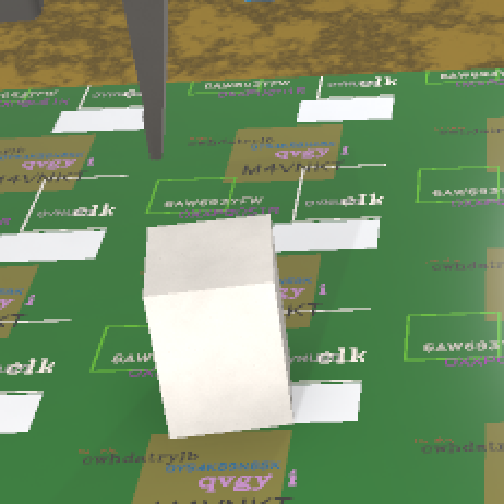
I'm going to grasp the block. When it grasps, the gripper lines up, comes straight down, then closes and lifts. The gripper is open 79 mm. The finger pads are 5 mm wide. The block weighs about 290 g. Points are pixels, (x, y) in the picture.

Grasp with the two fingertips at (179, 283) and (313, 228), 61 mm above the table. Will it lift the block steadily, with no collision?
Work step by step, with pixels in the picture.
Way in: a finger hits the block at (174, 248).
Answer: No
